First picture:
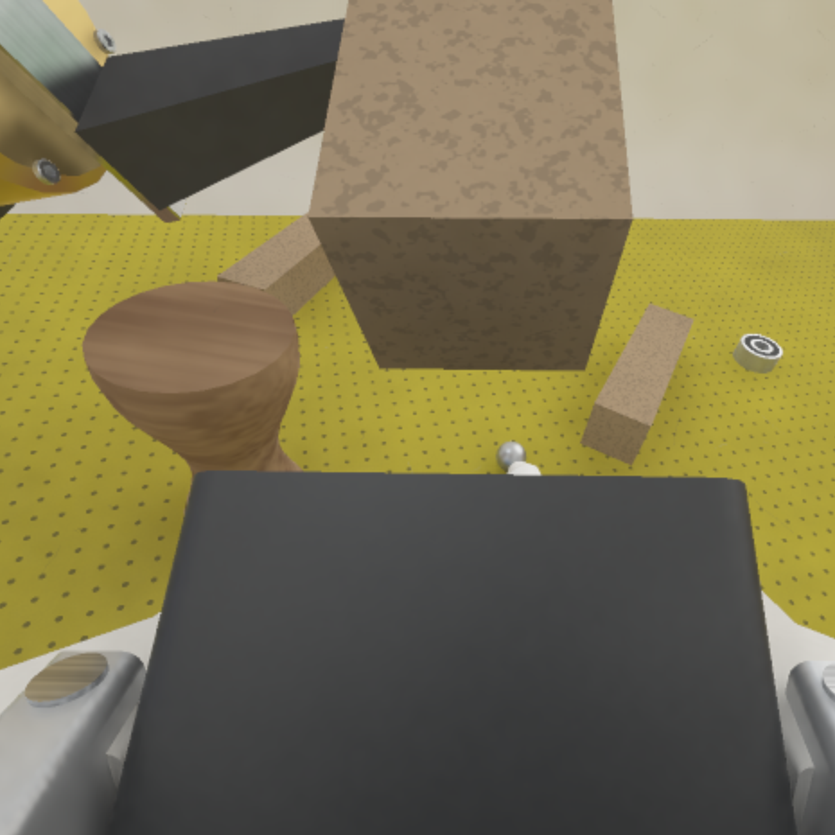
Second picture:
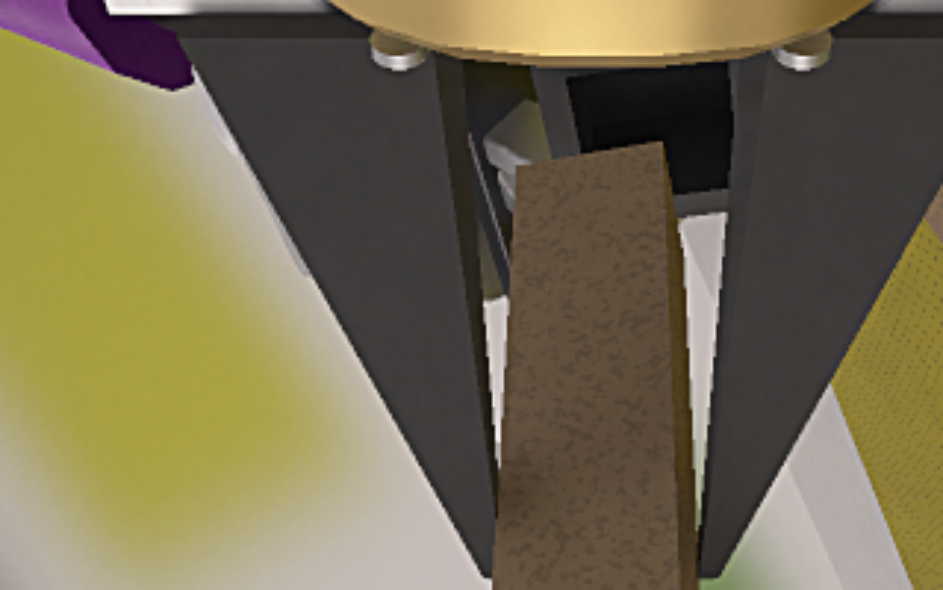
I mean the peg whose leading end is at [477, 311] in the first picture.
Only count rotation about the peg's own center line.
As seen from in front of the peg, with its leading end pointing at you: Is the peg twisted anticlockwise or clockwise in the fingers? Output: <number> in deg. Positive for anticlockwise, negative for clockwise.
-11

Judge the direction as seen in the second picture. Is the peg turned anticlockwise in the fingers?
Yes

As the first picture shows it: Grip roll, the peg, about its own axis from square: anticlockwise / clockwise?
Clockwise
